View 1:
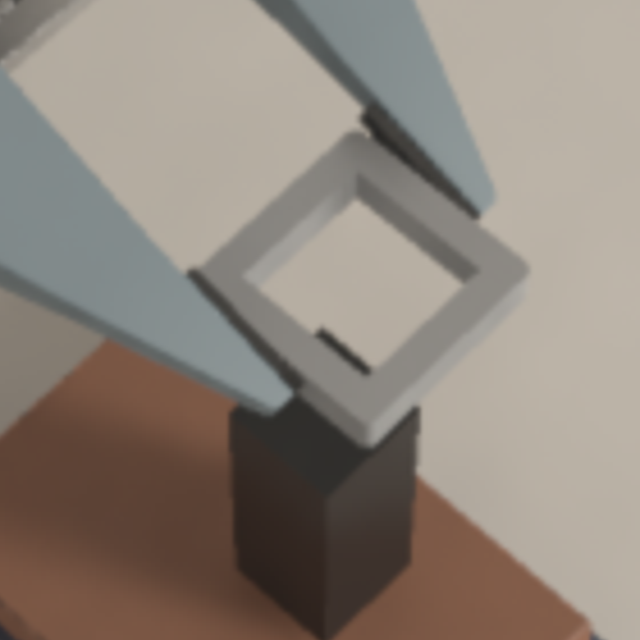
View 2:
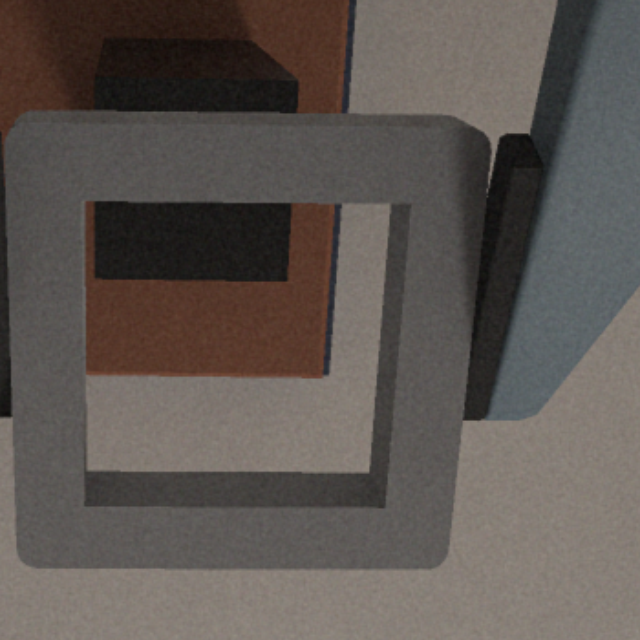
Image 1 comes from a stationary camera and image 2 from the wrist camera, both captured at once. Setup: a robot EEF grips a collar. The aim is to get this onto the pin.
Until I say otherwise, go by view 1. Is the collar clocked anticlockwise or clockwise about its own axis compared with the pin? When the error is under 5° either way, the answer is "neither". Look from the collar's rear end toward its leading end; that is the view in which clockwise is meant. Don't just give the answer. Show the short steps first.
Across its leading end, its midline runs from (273, 227) to (450, 372)
Matched to the pin, that would run from (273, 226) to (449, 372)
So it's rolled about 0°
Final answer: neither
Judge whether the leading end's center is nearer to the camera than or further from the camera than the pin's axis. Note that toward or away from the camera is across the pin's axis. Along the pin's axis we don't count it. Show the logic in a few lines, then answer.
Leading end at (360, 299), pin at (324, 410)
Gap along the axis ≈ 42.4 mm
Pushed straight on, it lands at (356, 425)
Its miss has a component of 14.1 px nearer to the camera
Scale that way ≈ 5.5 px/mm
Offset = 14.1 / 5.5 = 2.6 mm
Final answer: Nearer
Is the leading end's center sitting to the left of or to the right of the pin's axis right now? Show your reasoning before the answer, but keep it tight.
Leading end at (360, 299), pin at (324, 410)
Gap along the axis ≈ 42.4 mm
Pushed straight on, it lands at (356, 425)
Its miss has a component of 32.5 px to the right
Scale that way ≈ 6.16 px/mm
Offset = 32.5 / 6.16 = 5.3 mm
Final answer: Right
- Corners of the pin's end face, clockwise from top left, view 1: (227, 412), (322, 325), (421, 408), (327, 498)
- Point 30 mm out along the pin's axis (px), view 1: (325, 322)
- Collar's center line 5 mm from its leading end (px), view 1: (361, 282)
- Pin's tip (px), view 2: (194, 182)
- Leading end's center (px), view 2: (233, 334)
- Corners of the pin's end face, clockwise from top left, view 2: (94, 76), (299, 80), (287, 282), (94, 279)
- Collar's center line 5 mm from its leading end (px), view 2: (237, 351)
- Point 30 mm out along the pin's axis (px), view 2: (208, 237)
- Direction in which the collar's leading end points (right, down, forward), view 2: [-0.02, -0.39, 0.92]
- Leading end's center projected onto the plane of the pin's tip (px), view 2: (207, 233)
